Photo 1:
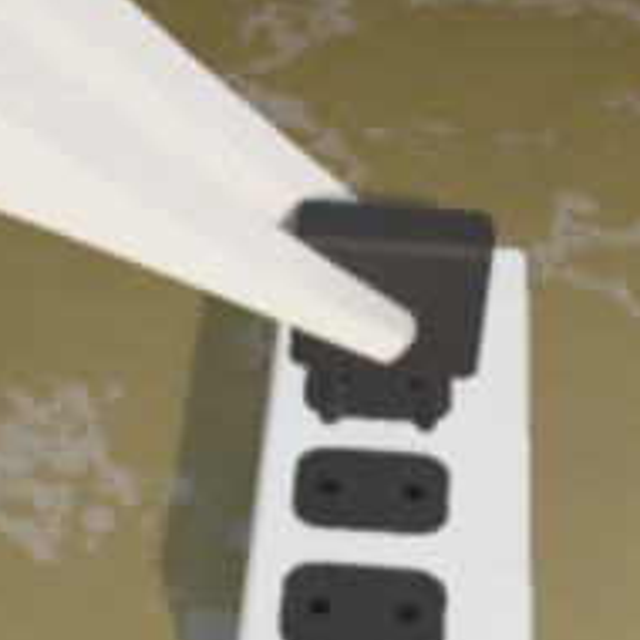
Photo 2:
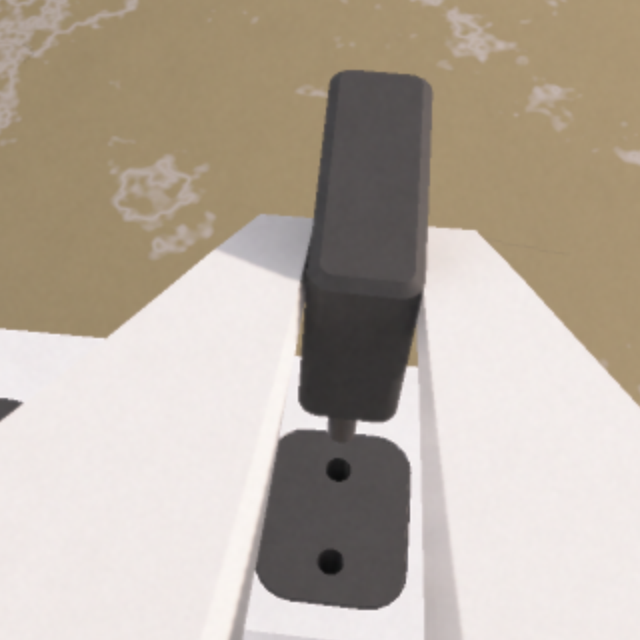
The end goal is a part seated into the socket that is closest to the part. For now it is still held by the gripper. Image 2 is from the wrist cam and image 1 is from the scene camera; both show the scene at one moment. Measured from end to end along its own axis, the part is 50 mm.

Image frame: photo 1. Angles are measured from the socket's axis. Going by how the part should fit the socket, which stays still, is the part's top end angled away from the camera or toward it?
The top end is angled 2 degrees toward the camera.
